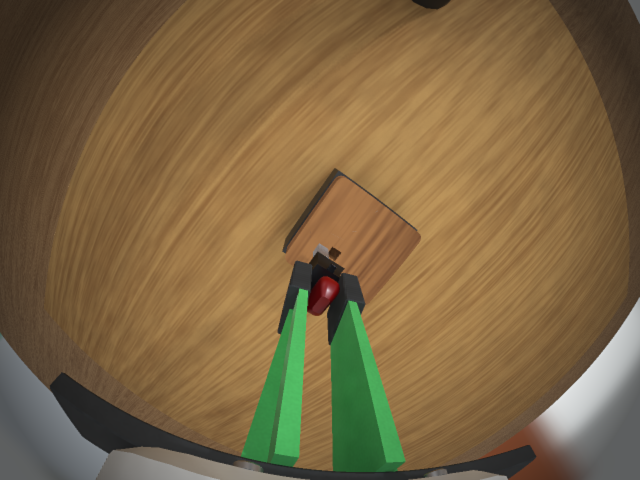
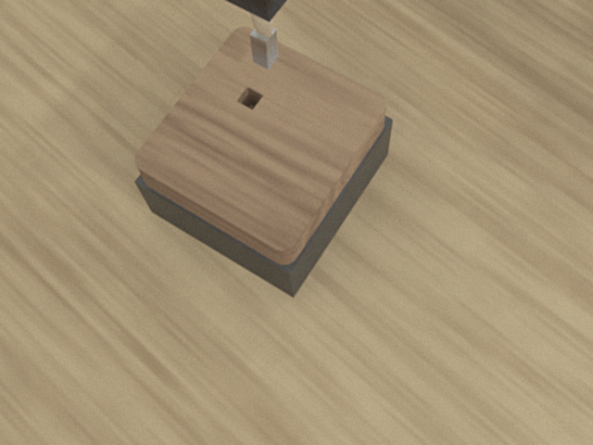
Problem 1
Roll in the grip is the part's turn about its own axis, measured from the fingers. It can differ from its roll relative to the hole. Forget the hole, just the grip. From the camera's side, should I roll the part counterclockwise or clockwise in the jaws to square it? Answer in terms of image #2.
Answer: counterclockwise
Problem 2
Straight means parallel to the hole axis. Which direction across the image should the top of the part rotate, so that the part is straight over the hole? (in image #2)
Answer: Left
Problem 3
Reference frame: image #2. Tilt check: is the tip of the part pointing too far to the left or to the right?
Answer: left
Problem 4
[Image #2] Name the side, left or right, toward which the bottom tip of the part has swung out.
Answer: left
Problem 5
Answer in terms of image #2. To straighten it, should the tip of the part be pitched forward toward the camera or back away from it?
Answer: The tip should be pitched back away from the camera.
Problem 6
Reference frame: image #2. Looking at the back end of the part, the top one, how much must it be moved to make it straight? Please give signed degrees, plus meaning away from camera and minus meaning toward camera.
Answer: -2°
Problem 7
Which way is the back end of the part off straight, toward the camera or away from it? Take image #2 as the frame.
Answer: Away from the camera, by 2°.
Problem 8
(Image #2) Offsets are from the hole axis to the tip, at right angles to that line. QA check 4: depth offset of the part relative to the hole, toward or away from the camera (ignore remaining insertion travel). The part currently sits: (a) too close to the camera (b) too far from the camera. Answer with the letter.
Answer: b
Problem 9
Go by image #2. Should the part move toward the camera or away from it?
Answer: toward
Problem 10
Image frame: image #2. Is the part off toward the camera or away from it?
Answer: away
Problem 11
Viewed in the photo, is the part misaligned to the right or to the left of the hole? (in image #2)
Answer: Right
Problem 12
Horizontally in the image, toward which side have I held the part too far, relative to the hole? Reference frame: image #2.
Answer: The right.
